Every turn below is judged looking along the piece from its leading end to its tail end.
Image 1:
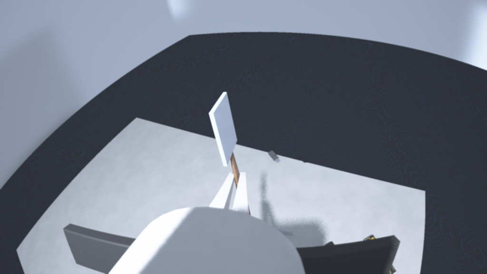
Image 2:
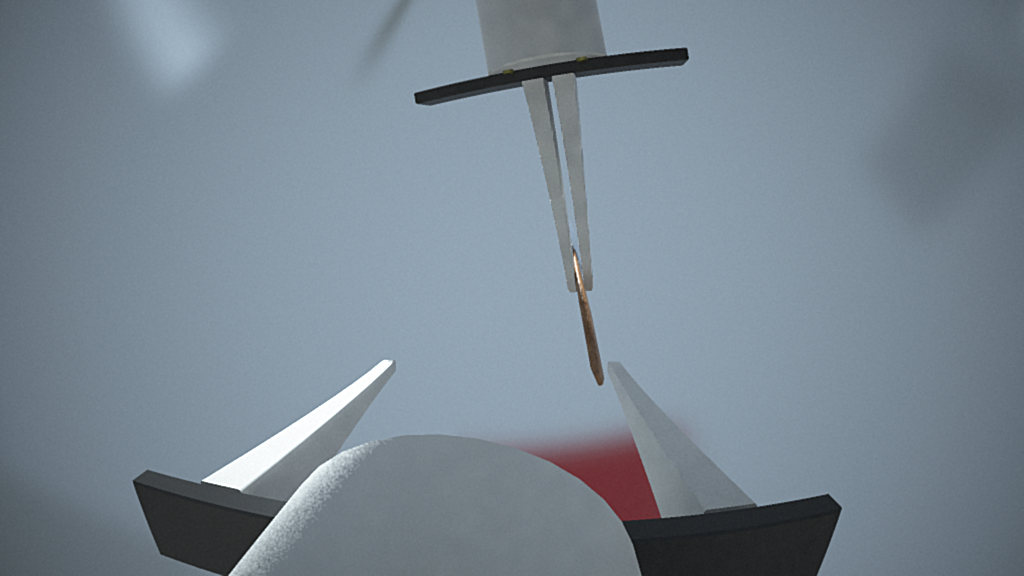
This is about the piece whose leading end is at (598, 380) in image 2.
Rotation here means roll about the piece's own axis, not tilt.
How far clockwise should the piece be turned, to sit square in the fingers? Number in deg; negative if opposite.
9
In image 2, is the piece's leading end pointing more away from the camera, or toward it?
Toward
